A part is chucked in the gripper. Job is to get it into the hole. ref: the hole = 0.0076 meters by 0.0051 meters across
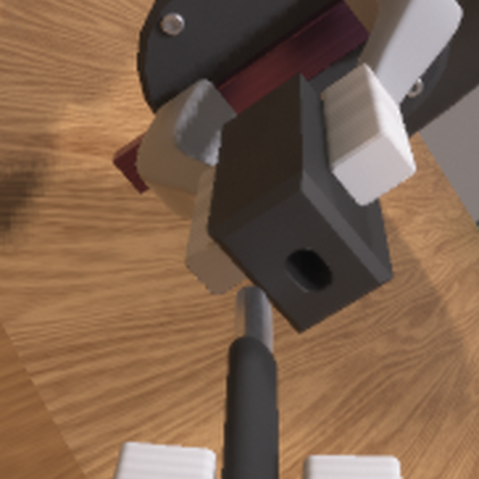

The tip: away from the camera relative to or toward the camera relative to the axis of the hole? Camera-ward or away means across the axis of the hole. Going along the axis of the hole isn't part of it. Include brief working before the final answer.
Tip at (254, 303), hole at (308, 271)
Gap along the axis ≈ 0.2 mm
Pushed straight in, it lands at (254, 302)
Its miss has a component of 31.6 px away from the camera
Scale that way ≈ 5.72 px/mm
Offset = 31.6 / 5.72 = 5.5 mm
Answer: away
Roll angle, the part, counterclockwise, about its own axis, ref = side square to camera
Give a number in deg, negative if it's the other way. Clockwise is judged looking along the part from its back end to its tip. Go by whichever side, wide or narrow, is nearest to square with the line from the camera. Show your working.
Across its tip, its midline runs from (240, 307) to (267, 298)
Square to the camera, that would run from (239, 302) to (268, 303)
So it's rolled about 22° counterclockwise
Answer: 22
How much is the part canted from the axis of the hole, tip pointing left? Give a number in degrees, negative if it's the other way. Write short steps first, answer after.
Tip at (254, 303)
30 mm back along its center line: (251, 444)
If it were straight, that would be at (245, 444)
The difference has a component of 5.9 px right
At about 8.55 px/mm, that's 5.9 / 8.55 = 0.7 mm
Its back end leans asin(0.7 / 30) = 1° that way, so its tip points left
Answer: 1
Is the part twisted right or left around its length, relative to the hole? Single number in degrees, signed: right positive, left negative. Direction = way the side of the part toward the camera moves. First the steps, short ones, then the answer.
Across its tip, its midline runs from (240, 307) to (267, 298)
Matched to the hole, that would run from (242, 310) to (265, 295)
So it's rolled about 16° right
Answer: 16
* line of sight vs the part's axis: 35 degrees
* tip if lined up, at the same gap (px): (309, 271)
